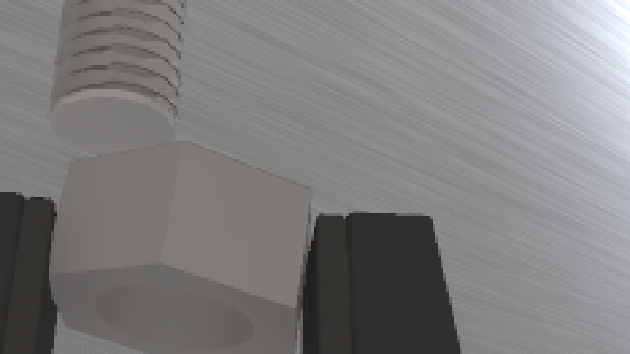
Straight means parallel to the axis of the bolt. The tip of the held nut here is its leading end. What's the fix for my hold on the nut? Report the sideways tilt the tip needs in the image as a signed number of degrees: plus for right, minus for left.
-6.6°

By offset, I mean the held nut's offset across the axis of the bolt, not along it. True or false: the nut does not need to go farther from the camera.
False

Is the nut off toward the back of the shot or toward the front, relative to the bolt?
Toward the front

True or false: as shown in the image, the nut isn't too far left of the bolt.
True

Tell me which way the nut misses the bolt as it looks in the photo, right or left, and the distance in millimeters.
Right, 6 millimeters
